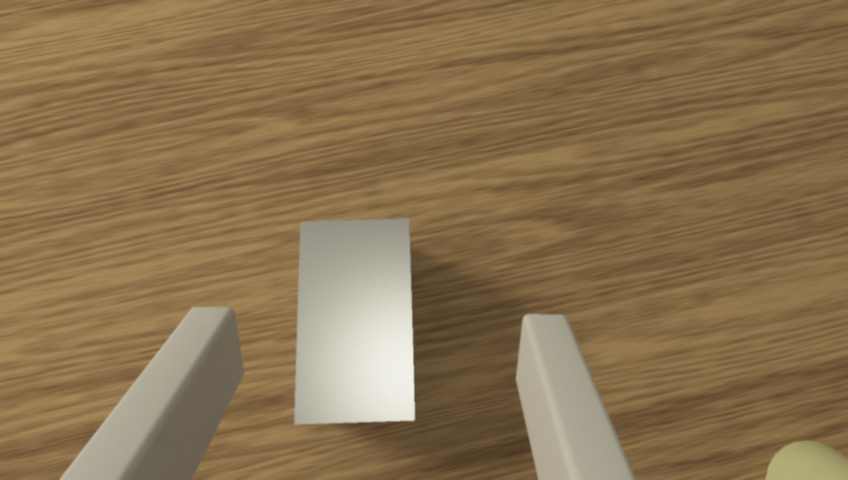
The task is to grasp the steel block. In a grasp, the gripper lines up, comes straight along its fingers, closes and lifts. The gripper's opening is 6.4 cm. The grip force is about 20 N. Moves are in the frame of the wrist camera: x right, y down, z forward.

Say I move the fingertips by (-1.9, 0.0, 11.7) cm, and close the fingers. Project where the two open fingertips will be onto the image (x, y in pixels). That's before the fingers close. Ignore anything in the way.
(289, 290) and (430, 293)

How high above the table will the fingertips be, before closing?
1.1 cm

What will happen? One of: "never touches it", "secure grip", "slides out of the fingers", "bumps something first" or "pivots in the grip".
secure grip

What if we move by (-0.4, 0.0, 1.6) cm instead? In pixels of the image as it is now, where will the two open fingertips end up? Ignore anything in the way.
(247, 329) and (491, 334)

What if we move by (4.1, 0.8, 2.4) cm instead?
(418, 352) and (649, 357)

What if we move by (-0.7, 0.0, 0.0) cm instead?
(211, 340) and (488, 346)
